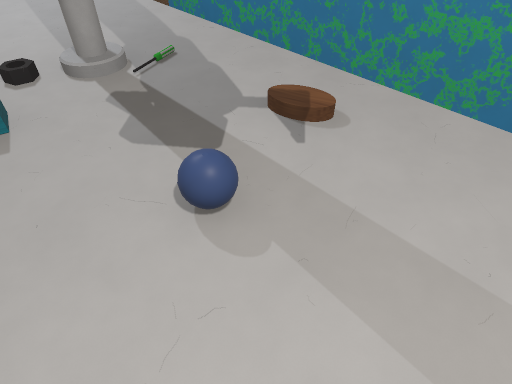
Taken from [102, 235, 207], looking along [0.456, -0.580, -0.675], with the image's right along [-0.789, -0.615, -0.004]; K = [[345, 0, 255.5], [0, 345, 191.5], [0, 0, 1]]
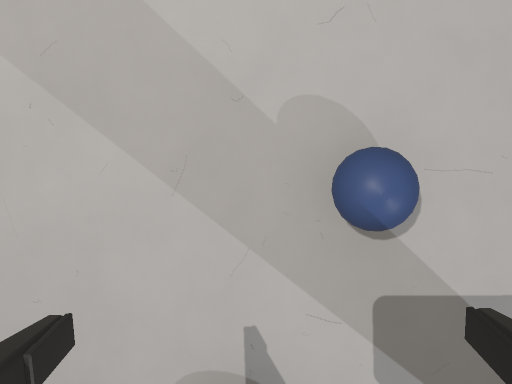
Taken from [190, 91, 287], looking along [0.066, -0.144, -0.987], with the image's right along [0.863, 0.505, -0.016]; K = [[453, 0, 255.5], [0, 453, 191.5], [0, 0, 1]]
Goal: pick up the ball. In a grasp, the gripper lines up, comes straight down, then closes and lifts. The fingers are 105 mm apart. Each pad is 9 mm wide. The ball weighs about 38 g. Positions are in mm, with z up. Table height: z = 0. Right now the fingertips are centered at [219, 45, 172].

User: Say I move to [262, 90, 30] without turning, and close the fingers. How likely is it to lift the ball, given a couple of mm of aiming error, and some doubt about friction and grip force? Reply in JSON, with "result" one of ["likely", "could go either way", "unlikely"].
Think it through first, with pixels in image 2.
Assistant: Open fingertips: [278, 188] and [463, 184]
Their height above the table: 30 mm
Way in: clear.
The fingers overlap it by 19 mm from their tips.
Width at the pads: 47 mm
Once gripped, the pads press on it about 10° from head-on.
Weight: about 38 g
Center of mass: [374, 189], 2 mm horizontally from the middle of where it's gripped
The pads can hold that.
Answer: {"result": "likely"}

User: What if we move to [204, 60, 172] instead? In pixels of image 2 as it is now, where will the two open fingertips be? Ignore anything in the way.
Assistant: [50, 256] and [450, 248]

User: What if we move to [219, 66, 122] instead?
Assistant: [155, 221] and [437, 216]
